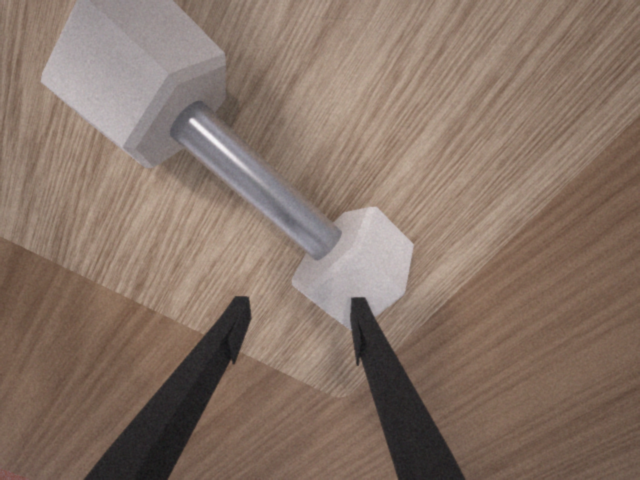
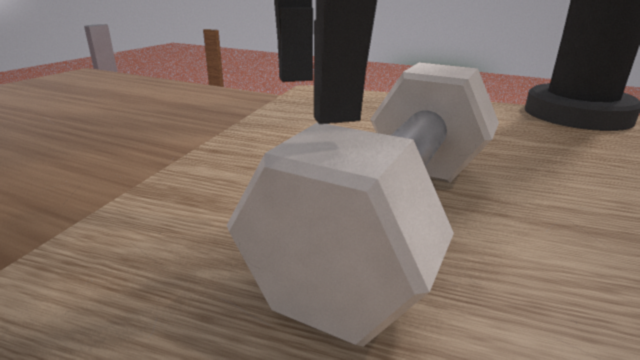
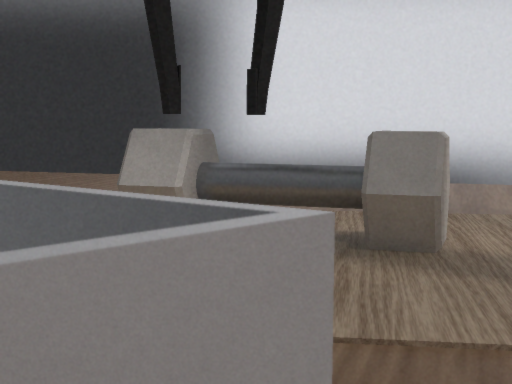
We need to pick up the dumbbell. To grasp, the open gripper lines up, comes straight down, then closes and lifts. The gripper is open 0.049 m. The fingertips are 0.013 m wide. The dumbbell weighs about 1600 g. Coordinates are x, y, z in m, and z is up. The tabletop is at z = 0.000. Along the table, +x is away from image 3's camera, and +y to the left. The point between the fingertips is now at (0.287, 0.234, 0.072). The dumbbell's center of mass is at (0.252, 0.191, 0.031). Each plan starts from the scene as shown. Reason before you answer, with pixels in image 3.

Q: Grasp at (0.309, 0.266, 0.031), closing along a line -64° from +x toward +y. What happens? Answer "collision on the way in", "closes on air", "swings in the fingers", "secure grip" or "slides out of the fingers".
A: Open fingertips: (129, 179) and (201, 177)
Their height above the table: 0.031 m
Way in: clear.
The fingers overlap it by 0.022 m from their tips.
They meet a corner or a slope.
That's too steep for friction to hold.
Answer: slides out of the fingers

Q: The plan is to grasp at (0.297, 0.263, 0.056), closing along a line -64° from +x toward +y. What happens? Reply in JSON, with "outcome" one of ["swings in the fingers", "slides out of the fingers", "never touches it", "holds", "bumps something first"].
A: Open fingertips: (131, 139) and (205, 138)
Their height above the table: 0.056 m
Way in: clear.
The fingers overlap it by 0.007 m from their tips.
They meet a corner or a slope.
That's too steep for friction to hold.
Answer: {"outcome": "slides out of the fingers"}

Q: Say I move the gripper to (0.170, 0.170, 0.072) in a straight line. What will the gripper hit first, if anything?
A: Path of the gripper's tip: (214, 114) to (338, 113)
Height above the table: 0.072 m to 0.072 m
Nothing is in the way.
Answer: Nothing

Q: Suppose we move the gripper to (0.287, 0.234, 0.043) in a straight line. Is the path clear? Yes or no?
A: Path of the gripper's tip: (214, 114) to (214, 161)
Height above the table: 0.072 m to 0.043 m
After 0.010 m, a finger hits the dumbbell at (179, 129).
Answer: No
